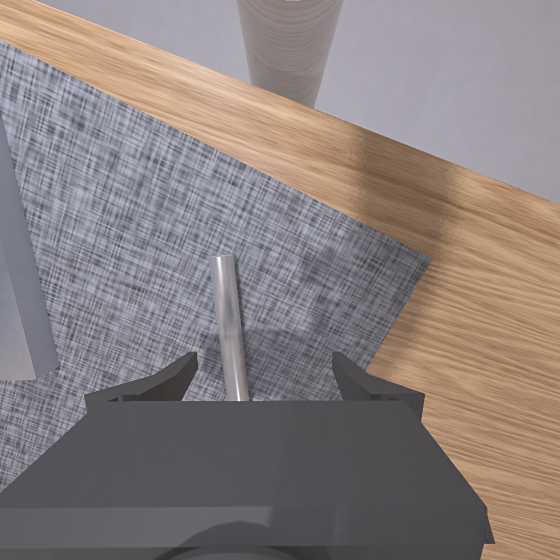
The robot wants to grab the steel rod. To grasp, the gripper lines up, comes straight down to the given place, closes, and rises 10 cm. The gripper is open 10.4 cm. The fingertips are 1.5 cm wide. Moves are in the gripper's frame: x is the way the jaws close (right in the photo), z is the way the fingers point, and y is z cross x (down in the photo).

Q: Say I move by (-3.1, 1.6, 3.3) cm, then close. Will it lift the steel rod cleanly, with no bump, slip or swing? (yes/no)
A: yes
